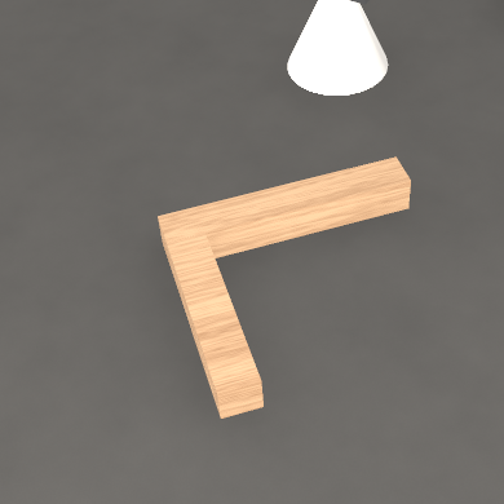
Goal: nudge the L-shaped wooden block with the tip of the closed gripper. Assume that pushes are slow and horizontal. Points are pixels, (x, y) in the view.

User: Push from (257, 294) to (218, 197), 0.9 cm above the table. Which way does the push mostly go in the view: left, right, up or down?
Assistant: up

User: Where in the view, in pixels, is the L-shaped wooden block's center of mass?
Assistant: (256, 255)

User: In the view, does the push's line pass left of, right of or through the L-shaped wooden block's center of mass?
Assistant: Left of it

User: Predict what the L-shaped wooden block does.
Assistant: It slides, and turns clockwise by about 10° (seen from above).
